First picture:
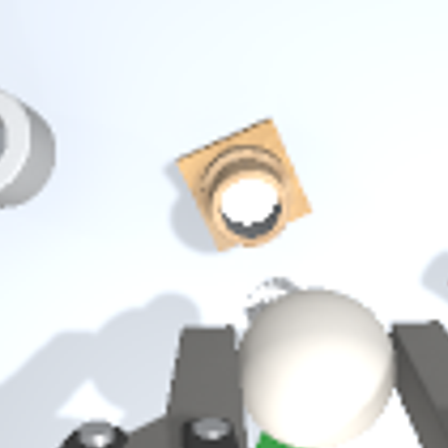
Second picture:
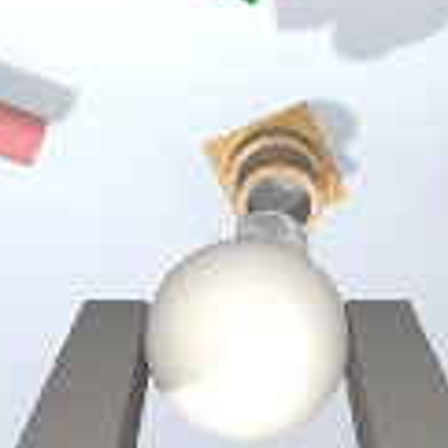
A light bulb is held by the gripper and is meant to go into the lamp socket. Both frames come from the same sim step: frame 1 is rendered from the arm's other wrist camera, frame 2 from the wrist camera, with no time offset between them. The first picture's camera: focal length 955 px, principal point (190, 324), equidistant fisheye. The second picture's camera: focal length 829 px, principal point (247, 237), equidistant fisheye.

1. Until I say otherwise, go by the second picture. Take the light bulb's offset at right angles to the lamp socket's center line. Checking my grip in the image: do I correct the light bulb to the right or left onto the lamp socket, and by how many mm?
Right, 2.3 mm
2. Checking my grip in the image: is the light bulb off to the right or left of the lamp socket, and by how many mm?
Left, 2.3 mm
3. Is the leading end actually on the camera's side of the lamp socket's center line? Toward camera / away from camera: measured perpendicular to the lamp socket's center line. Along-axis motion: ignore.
Yes
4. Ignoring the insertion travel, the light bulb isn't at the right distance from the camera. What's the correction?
Move it farther from the camera.
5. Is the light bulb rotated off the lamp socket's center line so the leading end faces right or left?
Right
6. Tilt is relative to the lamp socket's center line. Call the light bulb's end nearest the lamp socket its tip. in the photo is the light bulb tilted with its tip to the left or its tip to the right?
right
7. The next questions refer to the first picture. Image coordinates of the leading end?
(278, 308)
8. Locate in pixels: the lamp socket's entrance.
(250, 209)
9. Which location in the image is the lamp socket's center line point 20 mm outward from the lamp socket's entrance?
(255, 231)
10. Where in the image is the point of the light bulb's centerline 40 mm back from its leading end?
(329, 391)
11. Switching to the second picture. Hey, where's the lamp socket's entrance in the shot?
(278, 207)
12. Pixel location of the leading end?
(270, 245)
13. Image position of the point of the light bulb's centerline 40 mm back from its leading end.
(237, 376)
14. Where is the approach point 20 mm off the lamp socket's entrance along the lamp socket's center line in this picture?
(282, 245)
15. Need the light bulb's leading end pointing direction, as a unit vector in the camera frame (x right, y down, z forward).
[0.13, -0.41, 0.90]
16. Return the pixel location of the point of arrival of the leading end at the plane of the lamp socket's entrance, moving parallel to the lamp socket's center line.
(264, 164)
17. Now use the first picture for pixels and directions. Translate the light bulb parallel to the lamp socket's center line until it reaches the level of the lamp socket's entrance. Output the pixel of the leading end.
(263, 248)
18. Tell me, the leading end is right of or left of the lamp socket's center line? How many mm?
Right, 0.9 mm
